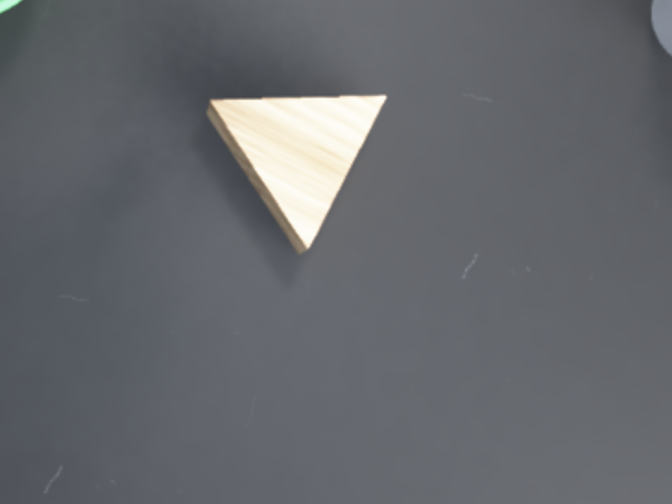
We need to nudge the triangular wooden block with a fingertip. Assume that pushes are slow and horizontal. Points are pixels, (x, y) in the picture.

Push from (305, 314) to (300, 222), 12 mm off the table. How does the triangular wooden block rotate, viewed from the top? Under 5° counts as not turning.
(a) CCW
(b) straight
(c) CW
b
